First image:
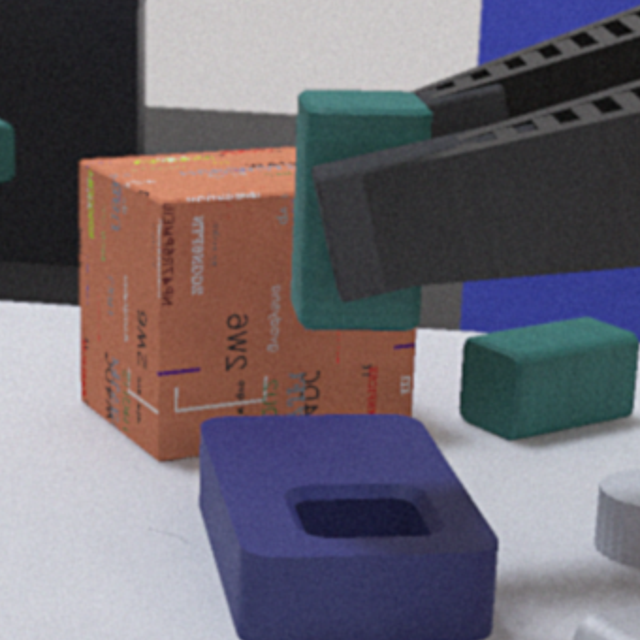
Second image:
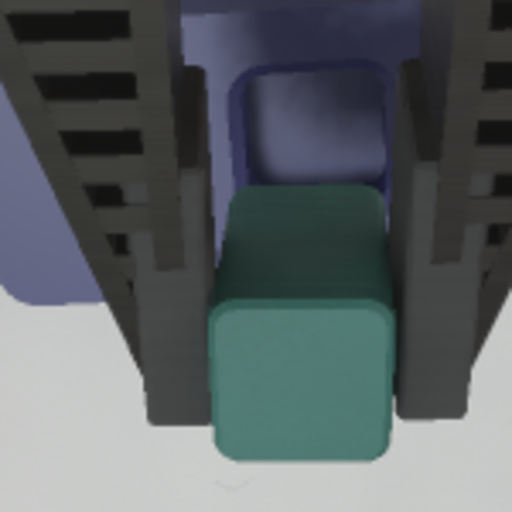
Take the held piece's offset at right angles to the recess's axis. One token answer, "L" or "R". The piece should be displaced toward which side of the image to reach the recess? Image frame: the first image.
R

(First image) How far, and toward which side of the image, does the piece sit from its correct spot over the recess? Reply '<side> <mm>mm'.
left 2.9mm

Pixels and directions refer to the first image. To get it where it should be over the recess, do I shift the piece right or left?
right
